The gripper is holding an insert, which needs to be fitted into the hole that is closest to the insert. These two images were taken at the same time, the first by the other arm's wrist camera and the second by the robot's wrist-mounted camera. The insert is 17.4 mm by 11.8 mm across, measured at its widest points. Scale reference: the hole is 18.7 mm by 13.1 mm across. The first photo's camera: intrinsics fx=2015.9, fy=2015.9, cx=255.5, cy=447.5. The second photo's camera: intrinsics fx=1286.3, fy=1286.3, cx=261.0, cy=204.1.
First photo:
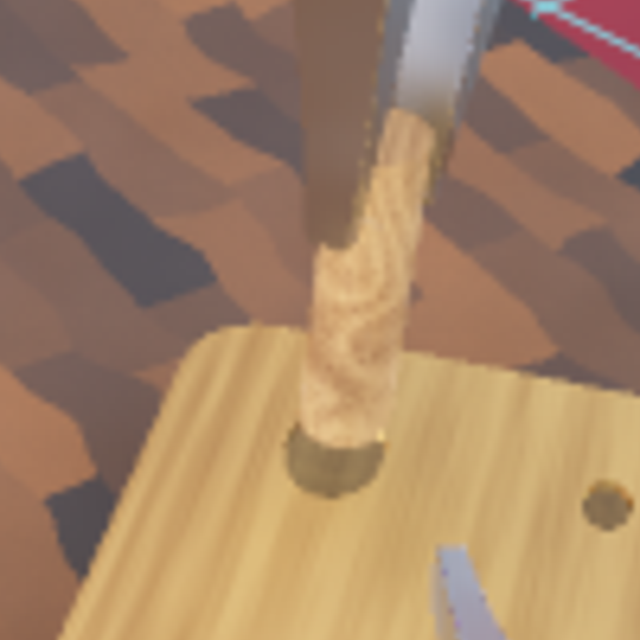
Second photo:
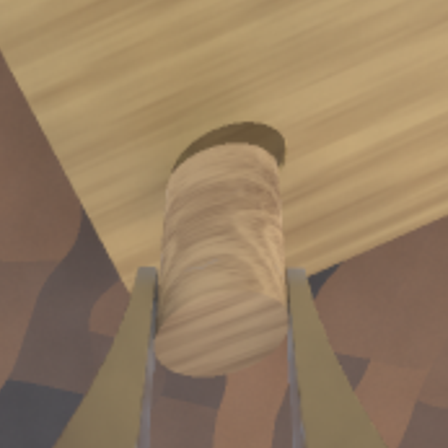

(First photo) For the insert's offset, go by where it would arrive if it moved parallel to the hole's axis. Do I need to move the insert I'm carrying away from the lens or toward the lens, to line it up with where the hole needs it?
I need to move it toward the lens.
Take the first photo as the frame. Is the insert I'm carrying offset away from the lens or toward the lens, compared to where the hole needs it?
It's offset away from the lens.
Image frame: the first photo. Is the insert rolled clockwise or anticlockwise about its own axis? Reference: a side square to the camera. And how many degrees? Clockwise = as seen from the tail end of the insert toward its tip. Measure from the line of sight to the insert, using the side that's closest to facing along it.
clockwise, 6 degrees
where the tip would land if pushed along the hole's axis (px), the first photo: (342, 441)
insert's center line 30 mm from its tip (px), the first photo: (373, 203)
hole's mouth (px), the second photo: (229, 165)
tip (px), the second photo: (222, 181)
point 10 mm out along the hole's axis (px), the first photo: (340, 391)
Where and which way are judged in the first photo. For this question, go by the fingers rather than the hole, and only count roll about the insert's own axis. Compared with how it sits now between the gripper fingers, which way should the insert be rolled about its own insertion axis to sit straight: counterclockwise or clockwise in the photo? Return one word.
clockwise
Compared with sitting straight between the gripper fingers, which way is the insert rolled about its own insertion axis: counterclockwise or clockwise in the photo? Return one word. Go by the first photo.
counterclockwise
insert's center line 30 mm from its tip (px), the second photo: (221, 293)
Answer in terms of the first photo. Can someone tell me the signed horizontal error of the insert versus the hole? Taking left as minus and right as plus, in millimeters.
+1 mm
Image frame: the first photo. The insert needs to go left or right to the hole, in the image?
Left
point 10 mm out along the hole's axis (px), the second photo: (240, 193)
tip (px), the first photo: (345, 412)
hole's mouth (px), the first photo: (335, 449)
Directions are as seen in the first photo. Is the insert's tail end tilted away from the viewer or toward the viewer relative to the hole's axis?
away
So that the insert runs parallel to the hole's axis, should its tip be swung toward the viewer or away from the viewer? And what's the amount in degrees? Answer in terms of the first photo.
away, 10 degrees
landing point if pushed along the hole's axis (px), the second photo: (216, 167)
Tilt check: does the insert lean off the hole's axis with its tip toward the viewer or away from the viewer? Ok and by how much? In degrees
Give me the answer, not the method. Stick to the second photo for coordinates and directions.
0 degrees
